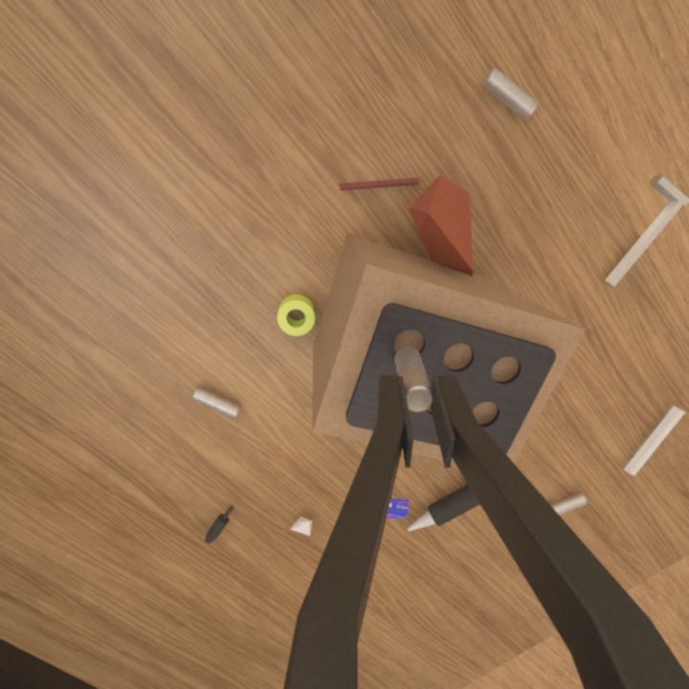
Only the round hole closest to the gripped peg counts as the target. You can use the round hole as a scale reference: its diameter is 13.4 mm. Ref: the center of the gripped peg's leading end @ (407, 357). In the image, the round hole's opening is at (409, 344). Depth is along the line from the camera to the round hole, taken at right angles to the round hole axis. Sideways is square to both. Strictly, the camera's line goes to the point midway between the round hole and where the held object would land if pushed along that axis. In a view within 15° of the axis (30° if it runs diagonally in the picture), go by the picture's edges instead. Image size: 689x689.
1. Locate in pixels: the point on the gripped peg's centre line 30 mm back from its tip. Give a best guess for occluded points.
(417, 394)

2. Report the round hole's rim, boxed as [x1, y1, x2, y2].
[394, 329, 425, 359]

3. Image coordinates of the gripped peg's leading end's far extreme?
(412, 366)

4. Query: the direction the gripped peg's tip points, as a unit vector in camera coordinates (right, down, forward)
[0.02, -0.42, 0.91]

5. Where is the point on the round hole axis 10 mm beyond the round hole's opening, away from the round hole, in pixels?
(414, 353)

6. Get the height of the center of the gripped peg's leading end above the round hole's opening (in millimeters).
3 mm

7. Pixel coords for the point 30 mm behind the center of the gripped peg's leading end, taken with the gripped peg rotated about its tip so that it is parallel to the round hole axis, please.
(424, 390)

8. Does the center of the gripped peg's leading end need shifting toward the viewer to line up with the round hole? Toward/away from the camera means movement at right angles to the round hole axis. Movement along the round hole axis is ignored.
yes

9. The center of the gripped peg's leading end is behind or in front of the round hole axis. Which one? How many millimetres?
behind, 3 mm

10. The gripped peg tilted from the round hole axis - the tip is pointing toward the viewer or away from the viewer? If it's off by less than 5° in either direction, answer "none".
none

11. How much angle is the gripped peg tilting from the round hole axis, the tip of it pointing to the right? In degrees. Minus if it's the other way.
6

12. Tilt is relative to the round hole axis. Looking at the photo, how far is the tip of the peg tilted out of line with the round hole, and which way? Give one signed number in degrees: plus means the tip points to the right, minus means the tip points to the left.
6°
